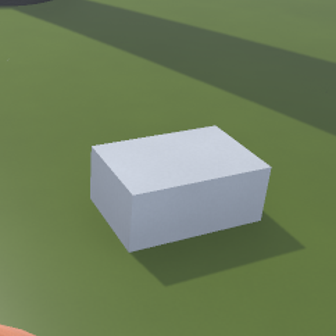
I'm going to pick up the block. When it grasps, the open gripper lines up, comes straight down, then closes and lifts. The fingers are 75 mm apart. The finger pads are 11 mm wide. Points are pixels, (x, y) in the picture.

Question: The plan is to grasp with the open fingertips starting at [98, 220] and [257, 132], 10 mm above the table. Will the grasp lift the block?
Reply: Yes
